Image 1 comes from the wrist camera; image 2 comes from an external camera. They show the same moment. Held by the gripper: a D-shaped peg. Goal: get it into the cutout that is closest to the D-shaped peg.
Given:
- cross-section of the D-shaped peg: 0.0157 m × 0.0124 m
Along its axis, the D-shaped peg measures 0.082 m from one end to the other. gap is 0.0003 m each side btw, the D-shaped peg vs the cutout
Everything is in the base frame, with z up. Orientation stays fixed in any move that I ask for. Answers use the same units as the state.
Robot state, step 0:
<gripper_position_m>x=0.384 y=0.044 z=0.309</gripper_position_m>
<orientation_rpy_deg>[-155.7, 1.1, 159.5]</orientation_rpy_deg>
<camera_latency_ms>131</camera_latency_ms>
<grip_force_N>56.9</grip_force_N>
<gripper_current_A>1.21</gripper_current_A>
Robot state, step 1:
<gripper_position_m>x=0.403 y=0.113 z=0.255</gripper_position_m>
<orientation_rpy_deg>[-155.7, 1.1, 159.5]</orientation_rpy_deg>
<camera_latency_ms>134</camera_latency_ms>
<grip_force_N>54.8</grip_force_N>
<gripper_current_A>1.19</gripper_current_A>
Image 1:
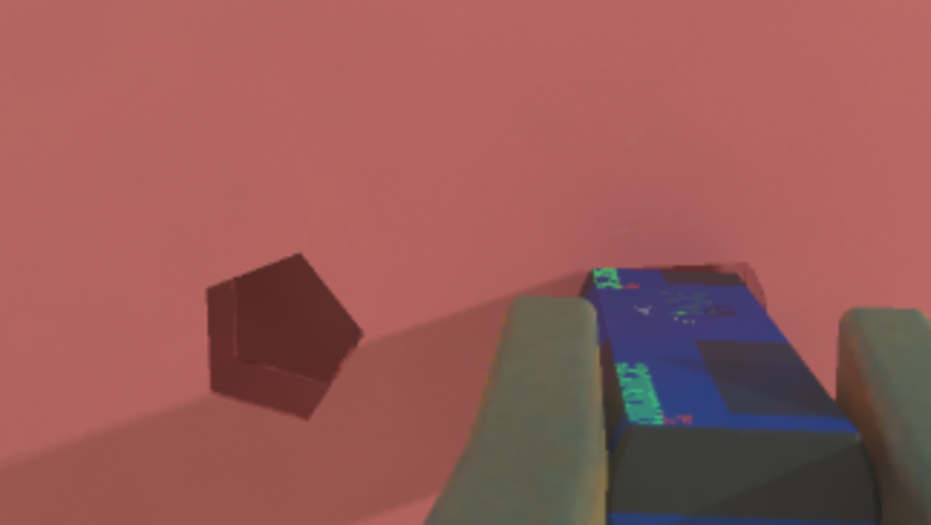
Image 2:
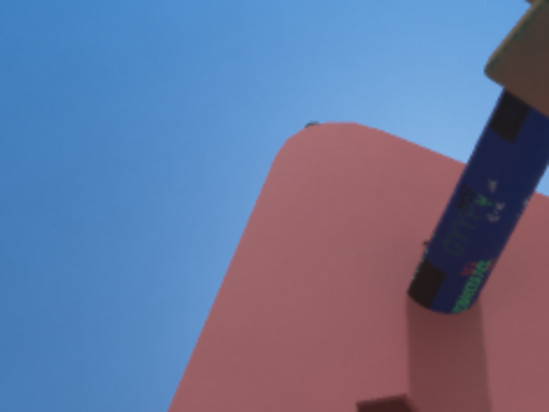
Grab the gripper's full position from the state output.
x=0.403 y=0.113 z=0.255
